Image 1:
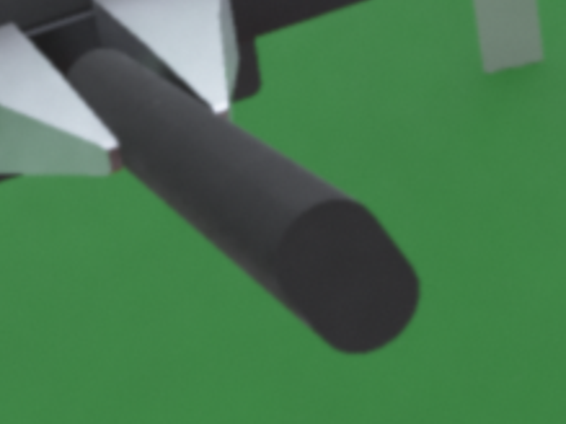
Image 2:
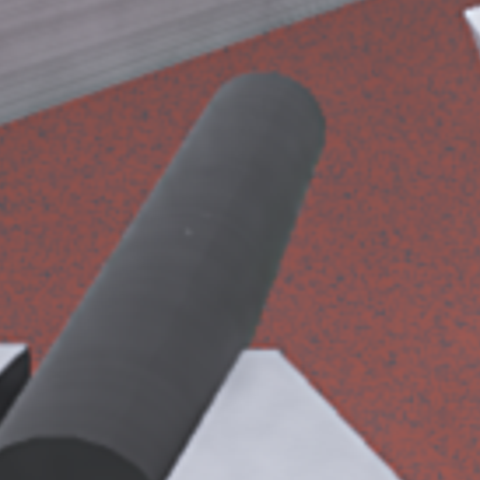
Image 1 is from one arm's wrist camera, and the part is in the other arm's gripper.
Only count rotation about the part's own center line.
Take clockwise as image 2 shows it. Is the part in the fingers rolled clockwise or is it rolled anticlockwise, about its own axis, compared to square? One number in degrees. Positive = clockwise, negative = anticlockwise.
26
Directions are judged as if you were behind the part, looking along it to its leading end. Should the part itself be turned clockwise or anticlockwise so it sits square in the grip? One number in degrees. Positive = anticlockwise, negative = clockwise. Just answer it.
26
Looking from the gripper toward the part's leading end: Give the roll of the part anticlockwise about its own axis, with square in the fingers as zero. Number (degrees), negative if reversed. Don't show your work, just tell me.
-26
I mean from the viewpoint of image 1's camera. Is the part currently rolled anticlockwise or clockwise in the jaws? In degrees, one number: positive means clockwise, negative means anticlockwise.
-26
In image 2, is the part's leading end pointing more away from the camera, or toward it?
Away
